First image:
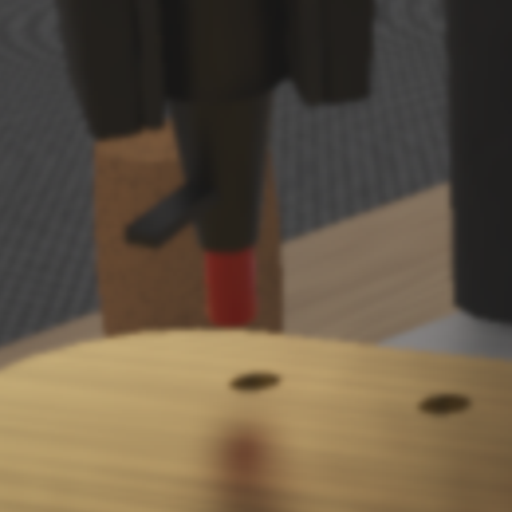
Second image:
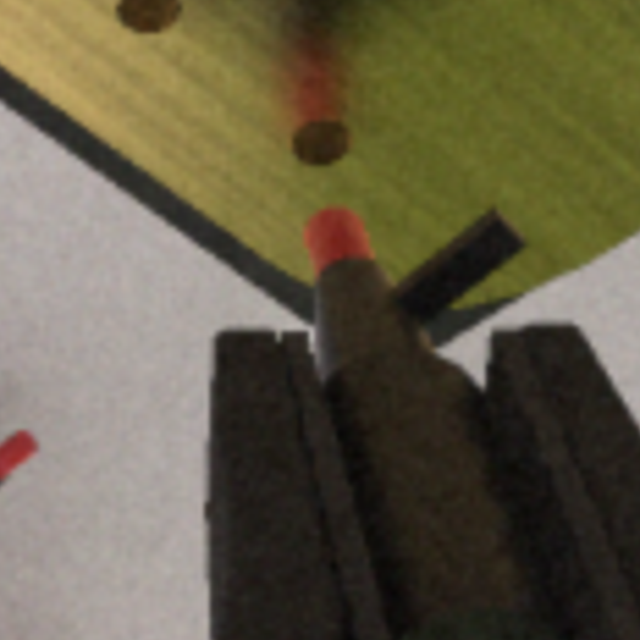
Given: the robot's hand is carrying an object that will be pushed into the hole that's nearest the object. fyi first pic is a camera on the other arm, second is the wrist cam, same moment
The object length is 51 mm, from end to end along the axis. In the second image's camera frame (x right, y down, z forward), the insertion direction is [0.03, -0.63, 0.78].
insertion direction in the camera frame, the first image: [0.04, 0.99, 0.12]
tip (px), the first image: x=232, y=315
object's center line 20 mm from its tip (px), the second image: x=378, y=376
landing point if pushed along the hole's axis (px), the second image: x=325, y=187
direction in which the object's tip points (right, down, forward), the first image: [-0.01, 0.95, 0.32]
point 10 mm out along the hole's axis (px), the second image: x=336, y=227

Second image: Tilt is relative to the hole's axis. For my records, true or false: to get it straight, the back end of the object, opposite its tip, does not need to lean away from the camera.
False

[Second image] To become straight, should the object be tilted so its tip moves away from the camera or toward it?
It should be tilted so its tip moves toward the camera.
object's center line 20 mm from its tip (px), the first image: x=222, y=130
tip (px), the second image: x=333, y=230

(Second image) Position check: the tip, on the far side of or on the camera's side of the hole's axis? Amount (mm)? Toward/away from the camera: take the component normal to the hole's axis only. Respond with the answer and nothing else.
5 mm to the far side

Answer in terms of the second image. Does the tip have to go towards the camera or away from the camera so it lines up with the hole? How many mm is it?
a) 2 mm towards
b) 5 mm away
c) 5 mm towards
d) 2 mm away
c
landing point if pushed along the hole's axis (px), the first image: x=236, y=366
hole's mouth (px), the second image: x=321, y=143

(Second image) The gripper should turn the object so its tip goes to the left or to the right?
So the tip goes to the right.

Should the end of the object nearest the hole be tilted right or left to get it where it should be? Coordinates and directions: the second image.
right
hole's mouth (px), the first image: x=255, y=381
